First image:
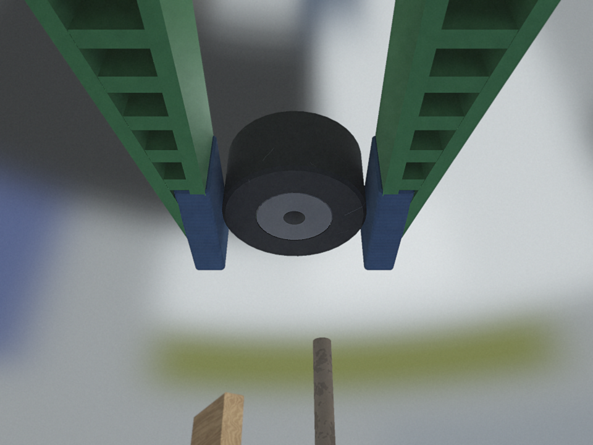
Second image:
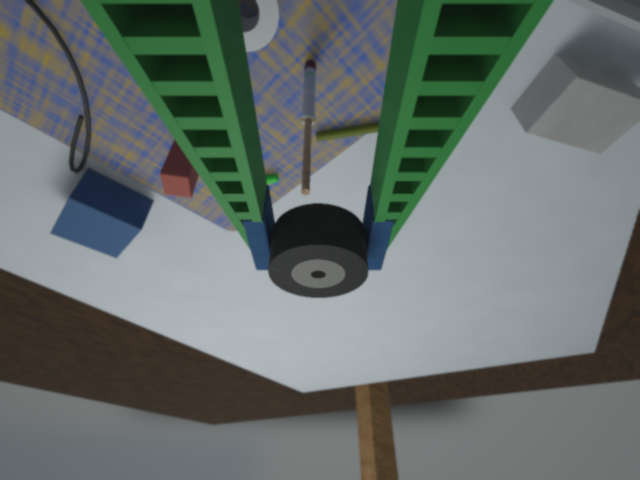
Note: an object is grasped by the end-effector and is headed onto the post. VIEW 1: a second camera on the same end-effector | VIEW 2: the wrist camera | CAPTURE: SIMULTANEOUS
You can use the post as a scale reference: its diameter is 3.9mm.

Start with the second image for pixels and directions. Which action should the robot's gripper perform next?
Shift the object 6 mm to the left and 7 mm away from the viewer. Then push it straight on.
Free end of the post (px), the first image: (321, 341)
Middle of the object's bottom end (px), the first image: (294, 217)
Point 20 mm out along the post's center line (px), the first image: (319, 262)
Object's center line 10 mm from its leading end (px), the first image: (294, 186)
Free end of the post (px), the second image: (305, 192)
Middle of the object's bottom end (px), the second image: (318, 233)
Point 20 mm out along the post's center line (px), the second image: (304, 227)
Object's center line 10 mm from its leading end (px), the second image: (318, 255)
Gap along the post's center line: 28 mm
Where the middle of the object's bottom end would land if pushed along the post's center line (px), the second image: (318, 181)
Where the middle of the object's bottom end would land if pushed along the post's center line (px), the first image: (293, 328)
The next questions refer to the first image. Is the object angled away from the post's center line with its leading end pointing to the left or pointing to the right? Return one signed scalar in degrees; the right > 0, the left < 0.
0
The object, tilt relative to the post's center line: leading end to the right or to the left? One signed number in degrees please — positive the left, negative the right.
0
